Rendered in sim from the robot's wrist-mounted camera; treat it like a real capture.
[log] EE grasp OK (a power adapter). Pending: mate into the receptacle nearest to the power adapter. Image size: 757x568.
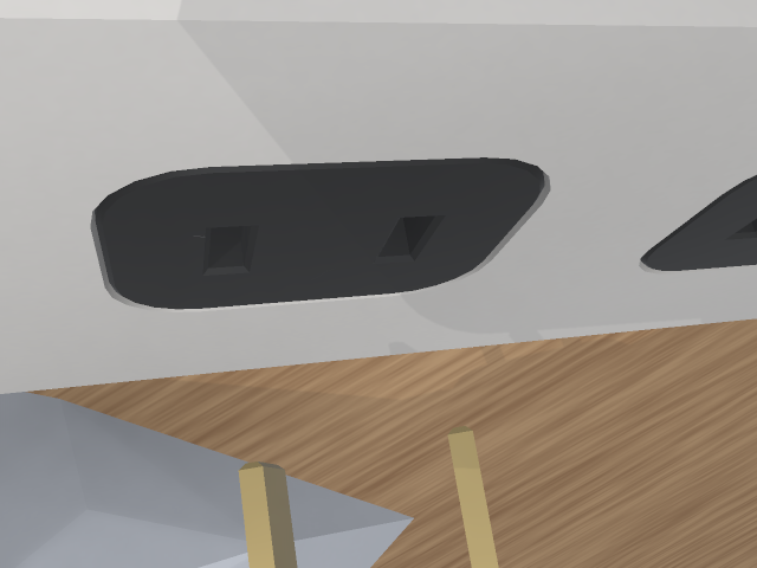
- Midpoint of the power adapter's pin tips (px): (360, 447)
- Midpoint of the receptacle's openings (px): (320, 246)
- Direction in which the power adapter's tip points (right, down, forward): [-0.16, -0.95, 0.26]
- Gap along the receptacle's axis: 14.4 mm
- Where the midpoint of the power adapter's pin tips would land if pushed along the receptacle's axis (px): (328, 239)
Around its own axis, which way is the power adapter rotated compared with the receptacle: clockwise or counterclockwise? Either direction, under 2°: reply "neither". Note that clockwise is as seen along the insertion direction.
Counterclockwise
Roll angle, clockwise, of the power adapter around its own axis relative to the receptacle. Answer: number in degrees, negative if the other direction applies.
-19
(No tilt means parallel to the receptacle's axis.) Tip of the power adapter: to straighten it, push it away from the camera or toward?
Away
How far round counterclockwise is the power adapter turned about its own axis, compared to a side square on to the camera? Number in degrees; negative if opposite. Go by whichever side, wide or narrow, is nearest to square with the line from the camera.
6
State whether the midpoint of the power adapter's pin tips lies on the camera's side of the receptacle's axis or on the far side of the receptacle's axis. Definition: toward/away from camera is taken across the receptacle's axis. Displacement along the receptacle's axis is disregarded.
Camera's side
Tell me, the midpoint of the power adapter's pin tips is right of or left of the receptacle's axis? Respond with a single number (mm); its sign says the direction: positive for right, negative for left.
0.6
